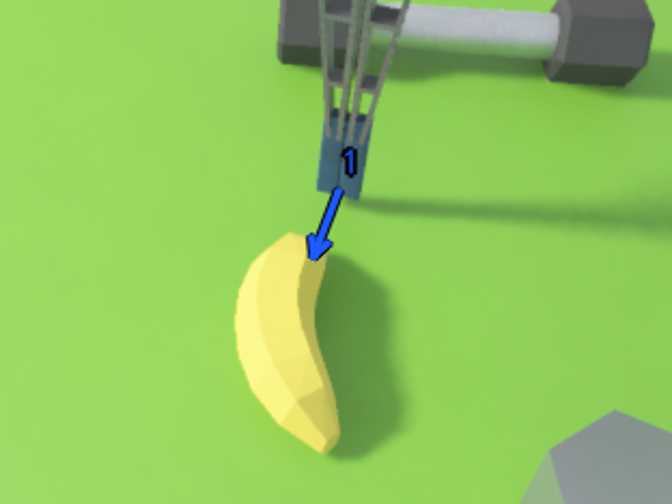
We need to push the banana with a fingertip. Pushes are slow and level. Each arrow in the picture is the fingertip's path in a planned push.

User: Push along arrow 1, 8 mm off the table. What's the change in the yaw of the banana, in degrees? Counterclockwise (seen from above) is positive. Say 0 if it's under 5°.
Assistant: 0
